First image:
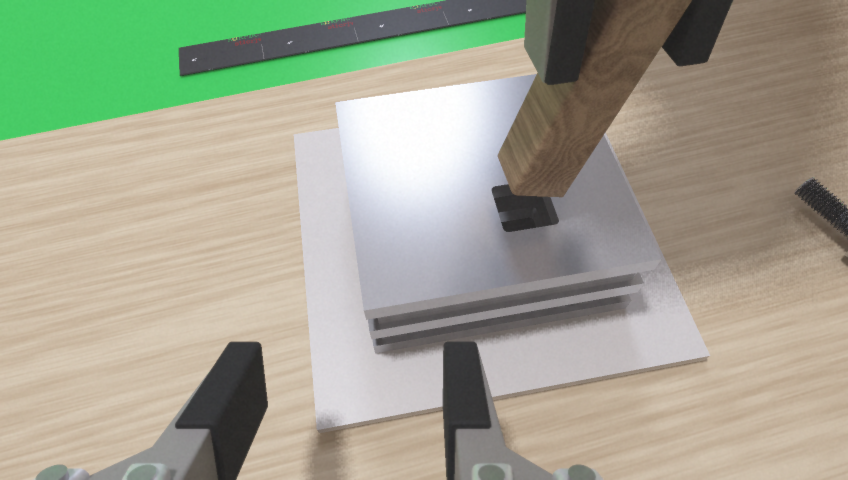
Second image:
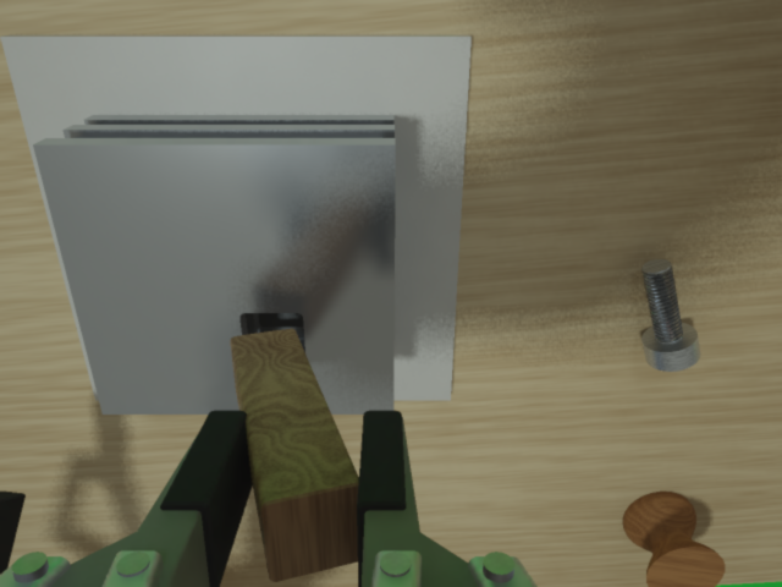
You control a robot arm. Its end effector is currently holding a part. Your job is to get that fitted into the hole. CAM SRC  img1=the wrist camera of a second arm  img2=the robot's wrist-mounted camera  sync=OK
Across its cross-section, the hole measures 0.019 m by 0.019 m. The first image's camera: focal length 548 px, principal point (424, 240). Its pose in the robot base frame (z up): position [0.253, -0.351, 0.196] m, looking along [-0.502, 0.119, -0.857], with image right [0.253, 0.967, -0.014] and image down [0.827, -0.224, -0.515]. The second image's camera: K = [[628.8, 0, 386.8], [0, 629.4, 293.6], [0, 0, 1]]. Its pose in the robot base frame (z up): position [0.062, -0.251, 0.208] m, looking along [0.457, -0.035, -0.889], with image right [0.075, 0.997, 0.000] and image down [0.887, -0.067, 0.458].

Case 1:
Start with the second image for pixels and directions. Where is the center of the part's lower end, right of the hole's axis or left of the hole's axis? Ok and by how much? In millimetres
0.4 mm left
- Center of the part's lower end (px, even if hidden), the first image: (529, 176)
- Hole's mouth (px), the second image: (273, 340)
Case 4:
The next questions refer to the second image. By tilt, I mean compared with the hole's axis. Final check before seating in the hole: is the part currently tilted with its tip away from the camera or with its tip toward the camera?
It is tilted with its tip 12° away from the camera.
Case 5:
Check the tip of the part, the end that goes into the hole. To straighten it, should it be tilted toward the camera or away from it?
Toward the camera
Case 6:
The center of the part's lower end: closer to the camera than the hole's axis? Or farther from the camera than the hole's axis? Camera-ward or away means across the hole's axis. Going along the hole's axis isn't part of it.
Closer
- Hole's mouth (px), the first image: (524, 204)
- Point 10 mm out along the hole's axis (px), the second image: (268, 358)
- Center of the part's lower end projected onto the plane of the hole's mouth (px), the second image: (273, 336)
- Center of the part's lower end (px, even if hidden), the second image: (265, 361)
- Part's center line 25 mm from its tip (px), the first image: (565, 113)
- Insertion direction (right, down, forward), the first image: [0.01, 0.52, 0.86]
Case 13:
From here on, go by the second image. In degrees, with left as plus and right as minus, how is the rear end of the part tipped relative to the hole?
-14°
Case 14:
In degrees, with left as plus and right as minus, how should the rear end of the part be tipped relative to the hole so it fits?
+14°
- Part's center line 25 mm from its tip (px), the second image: (278, 404)
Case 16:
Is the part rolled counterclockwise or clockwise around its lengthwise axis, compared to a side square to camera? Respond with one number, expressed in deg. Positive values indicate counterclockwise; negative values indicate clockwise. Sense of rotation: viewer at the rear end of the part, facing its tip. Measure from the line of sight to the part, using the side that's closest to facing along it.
-9
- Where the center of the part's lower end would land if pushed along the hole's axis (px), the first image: (523, 201)
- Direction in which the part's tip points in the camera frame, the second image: [-0.30, -0.34, 0.89]
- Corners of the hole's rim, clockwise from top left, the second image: (239, 313), (302, 313), (306, 366), (245, 366)
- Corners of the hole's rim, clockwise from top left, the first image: (490, 186), (543, 178), (560, 223), (504, 232)
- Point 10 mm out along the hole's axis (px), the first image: (529, 187)
